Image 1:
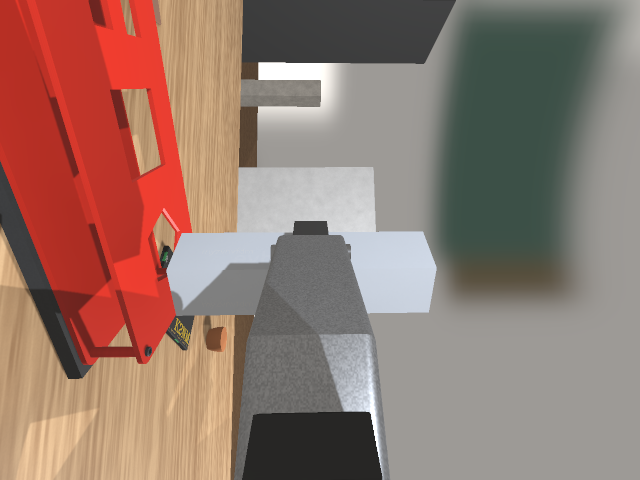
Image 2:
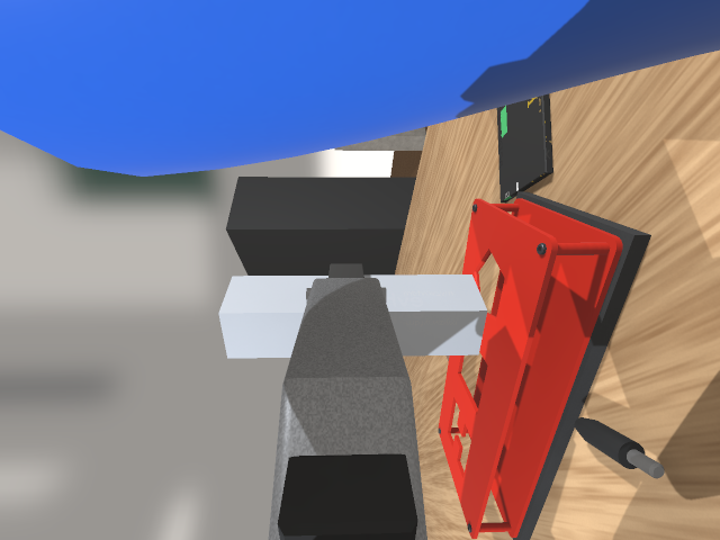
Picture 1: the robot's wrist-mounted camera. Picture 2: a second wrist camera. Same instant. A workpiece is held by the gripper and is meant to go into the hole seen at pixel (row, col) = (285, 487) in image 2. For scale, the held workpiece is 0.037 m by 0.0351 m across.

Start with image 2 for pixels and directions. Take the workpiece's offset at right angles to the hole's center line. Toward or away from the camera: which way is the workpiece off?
Toward the camera
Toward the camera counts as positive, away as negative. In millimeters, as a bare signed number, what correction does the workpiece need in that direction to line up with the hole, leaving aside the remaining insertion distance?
-27
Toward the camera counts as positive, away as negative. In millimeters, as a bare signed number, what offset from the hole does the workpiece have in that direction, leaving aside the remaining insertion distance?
27
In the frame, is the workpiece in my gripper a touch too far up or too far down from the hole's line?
down
